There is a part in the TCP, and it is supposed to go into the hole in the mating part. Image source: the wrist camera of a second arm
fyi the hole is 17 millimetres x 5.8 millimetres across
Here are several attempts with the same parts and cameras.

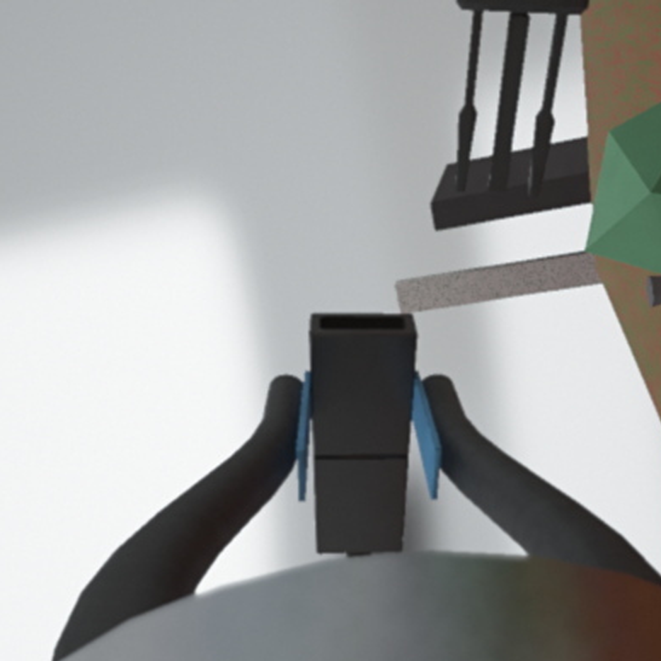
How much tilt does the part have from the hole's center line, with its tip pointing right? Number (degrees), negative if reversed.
0.0

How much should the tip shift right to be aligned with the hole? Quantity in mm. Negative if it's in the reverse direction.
-23

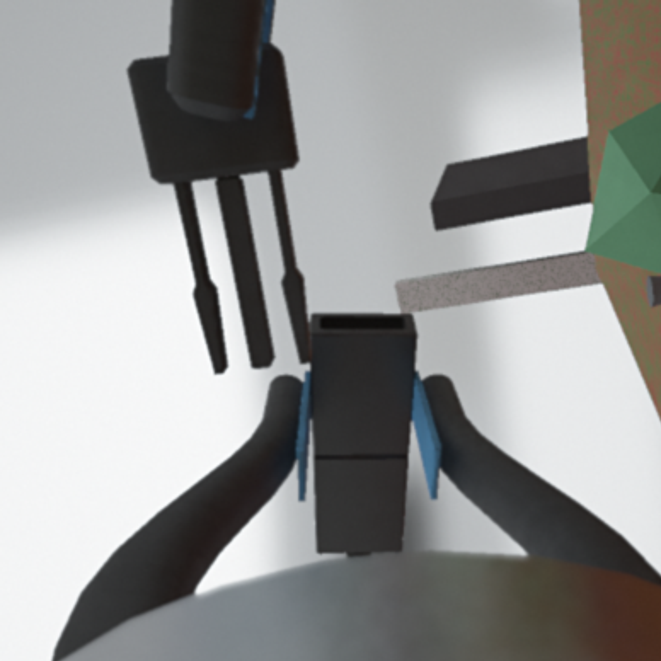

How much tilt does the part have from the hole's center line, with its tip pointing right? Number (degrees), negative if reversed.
7.4

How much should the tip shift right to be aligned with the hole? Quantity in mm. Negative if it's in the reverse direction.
17

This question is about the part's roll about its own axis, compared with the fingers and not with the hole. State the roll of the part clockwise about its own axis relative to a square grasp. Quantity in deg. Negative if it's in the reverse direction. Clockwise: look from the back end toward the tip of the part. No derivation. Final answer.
-1.1

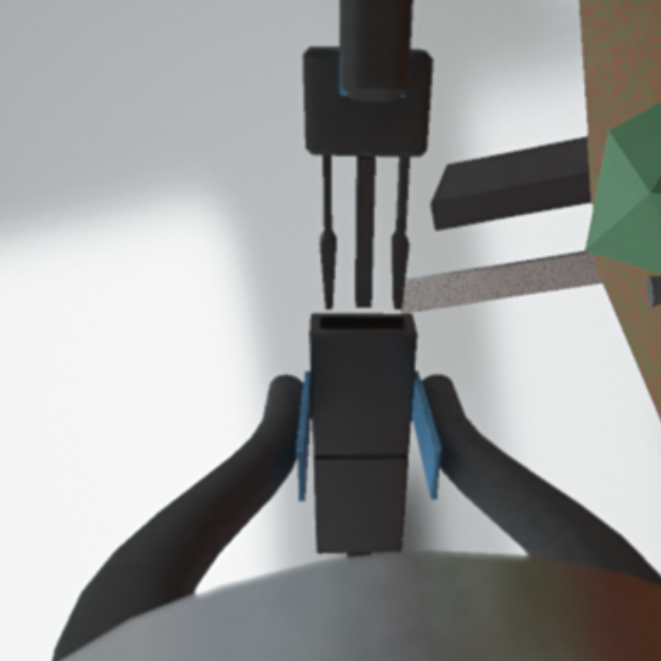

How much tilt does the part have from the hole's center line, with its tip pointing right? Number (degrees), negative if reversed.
0.0

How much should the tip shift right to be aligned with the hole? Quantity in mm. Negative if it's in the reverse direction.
0

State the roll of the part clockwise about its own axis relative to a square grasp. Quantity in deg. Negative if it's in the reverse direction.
0.0

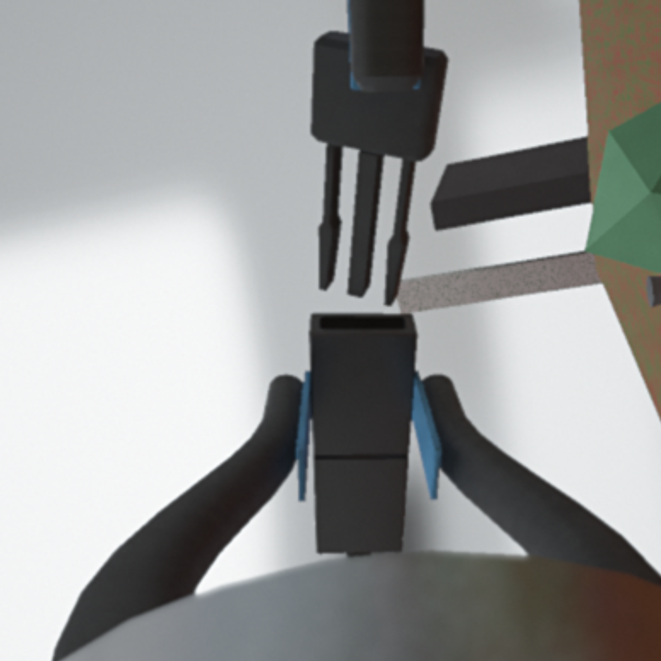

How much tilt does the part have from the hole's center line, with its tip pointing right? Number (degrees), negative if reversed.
-4.1

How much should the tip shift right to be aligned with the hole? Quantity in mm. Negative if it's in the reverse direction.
1

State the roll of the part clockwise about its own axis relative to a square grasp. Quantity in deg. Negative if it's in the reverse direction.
18.5
